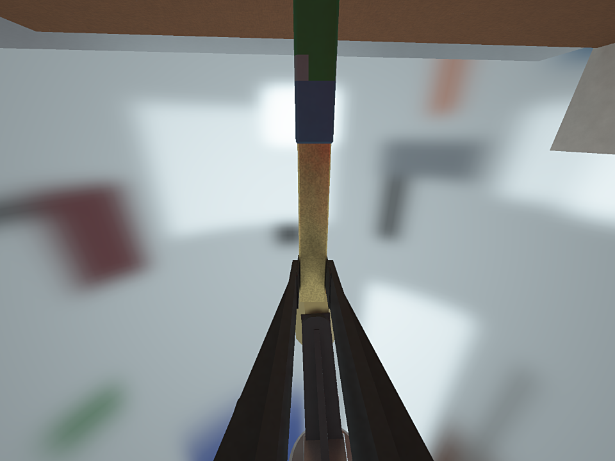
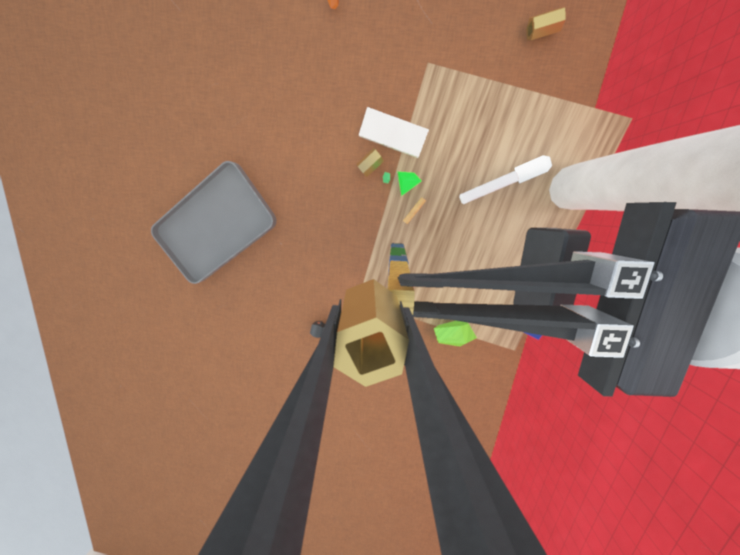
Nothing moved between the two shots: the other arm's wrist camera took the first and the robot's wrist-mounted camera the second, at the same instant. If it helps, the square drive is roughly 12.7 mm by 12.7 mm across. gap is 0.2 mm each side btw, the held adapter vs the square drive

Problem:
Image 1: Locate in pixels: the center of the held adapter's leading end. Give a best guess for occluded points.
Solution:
(313, 283)
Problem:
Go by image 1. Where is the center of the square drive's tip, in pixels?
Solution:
(312, 294)
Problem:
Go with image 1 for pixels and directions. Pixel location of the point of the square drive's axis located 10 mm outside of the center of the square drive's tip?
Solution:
(311, 309)
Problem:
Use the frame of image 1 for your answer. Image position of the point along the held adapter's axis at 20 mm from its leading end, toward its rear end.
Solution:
(315, 312)
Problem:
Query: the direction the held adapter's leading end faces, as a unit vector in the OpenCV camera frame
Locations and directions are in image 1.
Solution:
[-0.07, -0.96, -0.29]
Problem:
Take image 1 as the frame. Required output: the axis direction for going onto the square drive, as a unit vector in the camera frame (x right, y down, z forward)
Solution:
[0.00, -0.92, -0.39]
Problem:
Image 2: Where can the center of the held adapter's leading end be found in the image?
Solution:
(369, 305)
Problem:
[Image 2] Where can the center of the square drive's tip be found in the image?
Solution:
(400, 303)
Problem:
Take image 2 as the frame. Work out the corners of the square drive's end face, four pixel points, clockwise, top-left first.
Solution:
(387, 289), (415, 291), (412, 316), (385, 314)
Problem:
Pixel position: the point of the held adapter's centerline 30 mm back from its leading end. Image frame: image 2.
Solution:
(370, 341)
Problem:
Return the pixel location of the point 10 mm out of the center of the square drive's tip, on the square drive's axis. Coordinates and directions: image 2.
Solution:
(400, 311)
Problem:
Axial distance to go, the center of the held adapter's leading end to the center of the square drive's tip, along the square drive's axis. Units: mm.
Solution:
3.4 mm
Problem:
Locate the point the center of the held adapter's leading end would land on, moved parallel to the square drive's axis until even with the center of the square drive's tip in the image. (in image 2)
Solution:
(370, 303)
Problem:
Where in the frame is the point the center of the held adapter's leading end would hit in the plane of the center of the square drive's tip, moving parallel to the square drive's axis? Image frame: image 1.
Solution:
(313, 278)
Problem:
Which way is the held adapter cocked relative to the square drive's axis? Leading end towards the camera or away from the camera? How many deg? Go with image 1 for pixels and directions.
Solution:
Away, 6°
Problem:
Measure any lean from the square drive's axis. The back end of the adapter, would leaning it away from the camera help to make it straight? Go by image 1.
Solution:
Yes
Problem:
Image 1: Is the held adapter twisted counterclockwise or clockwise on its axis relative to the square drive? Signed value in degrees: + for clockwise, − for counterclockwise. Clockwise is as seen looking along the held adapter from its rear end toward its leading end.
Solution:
-25
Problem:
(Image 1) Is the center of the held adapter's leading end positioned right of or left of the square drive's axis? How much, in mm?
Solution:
Right, 0.5 mm
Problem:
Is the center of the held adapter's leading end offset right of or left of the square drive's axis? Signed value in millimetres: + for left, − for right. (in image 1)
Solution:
-0.5
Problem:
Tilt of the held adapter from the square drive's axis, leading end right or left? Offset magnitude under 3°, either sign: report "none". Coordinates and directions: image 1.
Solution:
Left
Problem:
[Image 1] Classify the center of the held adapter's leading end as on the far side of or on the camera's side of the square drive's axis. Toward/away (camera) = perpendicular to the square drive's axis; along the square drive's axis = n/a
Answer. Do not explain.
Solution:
Far side
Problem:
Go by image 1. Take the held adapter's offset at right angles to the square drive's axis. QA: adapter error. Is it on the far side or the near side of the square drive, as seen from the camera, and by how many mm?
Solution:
Far side, 13.9 mm
